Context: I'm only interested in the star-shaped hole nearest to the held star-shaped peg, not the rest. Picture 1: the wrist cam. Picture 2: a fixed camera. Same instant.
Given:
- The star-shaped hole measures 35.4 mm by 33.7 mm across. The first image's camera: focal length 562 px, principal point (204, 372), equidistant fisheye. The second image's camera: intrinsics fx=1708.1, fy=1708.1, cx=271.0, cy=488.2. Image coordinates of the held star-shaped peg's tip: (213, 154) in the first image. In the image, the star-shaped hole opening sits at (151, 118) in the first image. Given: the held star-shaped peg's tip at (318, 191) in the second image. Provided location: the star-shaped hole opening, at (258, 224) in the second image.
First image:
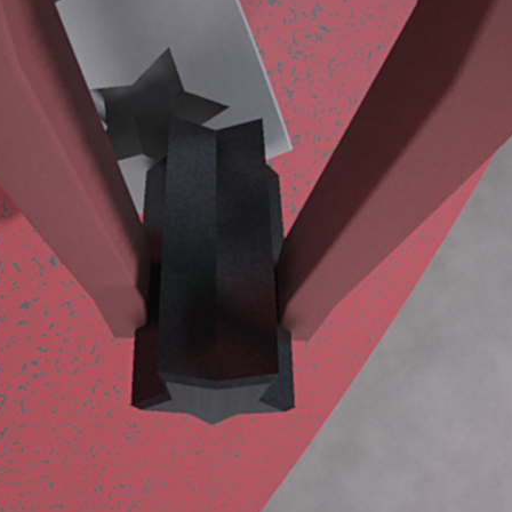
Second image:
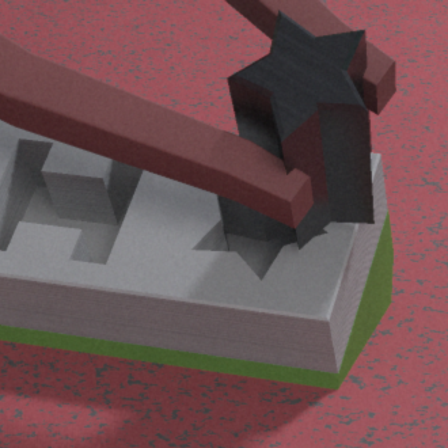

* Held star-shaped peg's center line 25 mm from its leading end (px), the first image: (214, 239)
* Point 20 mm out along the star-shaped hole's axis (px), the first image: (163, 167)
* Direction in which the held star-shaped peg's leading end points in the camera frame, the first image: [0.01, -0.94, 0.35]
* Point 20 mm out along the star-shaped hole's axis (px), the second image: (246, 171)
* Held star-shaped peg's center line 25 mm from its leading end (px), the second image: (313, 147)
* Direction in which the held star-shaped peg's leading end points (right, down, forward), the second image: [0.08, 0.26, 0.96]
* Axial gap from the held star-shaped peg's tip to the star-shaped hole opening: 3.9 mm
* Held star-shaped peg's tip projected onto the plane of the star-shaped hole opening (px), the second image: (320, 202)
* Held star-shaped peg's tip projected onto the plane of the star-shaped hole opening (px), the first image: (210, 145)

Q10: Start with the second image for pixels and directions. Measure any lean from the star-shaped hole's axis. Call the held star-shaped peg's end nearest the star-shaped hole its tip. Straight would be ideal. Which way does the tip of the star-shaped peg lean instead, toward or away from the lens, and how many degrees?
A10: Away from the lens, 17°

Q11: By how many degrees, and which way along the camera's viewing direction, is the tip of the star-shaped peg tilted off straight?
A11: 17° away from the camera

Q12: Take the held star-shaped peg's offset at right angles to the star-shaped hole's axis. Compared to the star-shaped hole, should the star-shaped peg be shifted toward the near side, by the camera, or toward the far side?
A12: Toward the near side, 3.2 mm.

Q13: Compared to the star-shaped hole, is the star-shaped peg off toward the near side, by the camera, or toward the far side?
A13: Toward the far side, 3.2 mm.

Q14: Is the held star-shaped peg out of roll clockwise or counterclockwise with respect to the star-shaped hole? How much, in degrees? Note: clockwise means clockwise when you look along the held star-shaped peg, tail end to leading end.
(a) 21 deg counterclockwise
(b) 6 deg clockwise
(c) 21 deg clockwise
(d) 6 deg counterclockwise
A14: c

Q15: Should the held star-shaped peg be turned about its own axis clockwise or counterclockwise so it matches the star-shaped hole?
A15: Counterclockwise

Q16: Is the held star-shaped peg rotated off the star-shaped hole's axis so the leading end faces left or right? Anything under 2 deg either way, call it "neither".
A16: neither
